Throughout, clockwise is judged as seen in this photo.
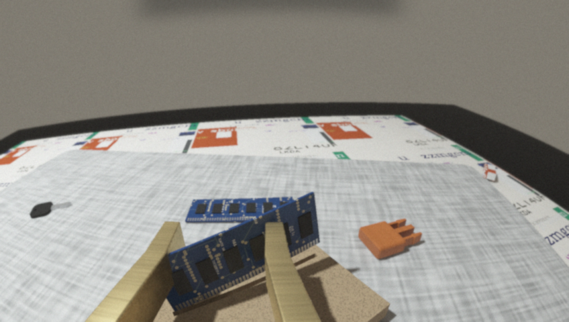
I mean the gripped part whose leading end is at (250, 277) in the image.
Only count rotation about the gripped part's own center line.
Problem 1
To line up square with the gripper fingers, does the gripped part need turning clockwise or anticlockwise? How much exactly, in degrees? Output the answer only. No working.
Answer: 28° clockwise
